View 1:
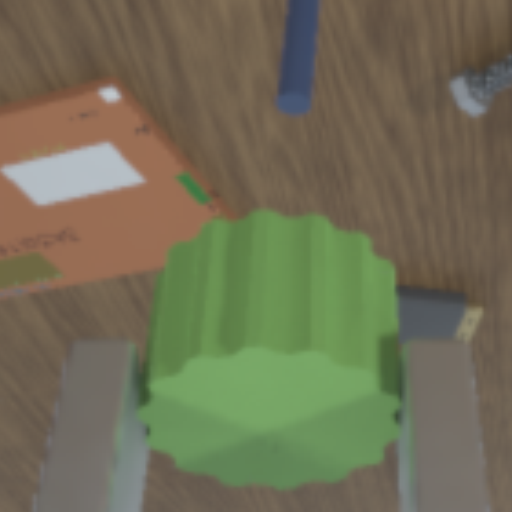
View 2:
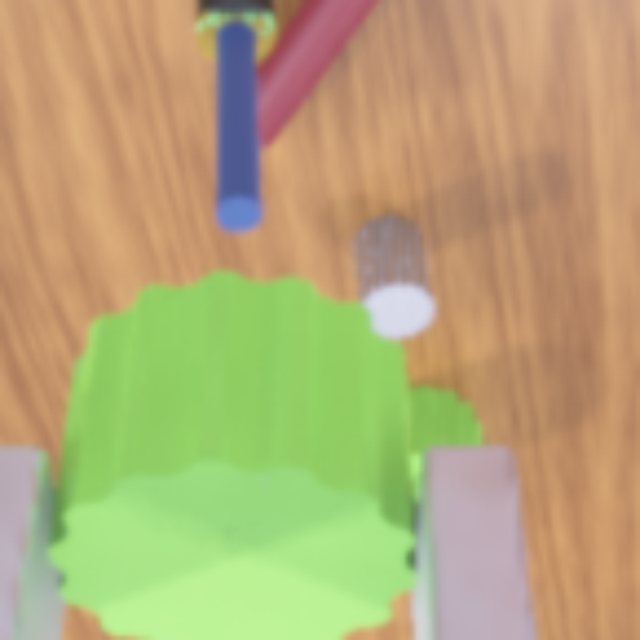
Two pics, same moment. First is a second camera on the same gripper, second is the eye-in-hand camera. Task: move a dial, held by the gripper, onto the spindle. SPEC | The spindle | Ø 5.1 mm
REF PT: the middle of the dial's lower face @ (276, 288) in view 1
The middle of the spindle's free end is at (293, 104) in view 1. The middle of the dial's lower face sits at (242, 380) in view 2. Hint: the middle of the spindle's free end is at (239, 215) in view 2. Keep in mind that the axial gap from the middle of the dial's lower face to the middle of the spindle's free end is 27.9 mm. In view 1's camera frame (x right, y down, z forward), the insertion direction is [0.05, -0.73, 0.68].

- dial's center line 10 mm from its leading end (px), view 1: (273, 356)
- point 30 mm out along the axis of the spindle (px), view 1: (275, 288)
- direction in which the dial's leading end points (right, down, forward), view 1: [0.00, -0.65, 0.76]
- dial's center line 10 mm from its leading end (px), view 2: (238, 474)
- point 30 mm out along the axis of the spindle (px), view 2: (242, 425)
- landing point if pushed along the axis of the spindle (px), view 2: (239, 188)
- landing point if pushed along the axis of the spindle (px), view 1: (293, 120)
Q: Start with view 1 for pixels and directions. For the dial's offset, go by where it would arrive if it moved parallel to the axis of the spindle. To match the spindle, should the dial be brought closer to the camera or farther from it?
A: Closer
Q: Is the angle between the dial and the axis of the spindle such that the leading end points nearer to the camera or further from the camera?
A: further
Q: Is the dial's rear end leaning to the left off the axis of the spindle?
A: no
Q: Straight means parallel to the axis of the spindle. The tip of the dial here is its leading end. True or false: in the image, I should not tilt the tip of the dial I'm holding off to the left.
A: True
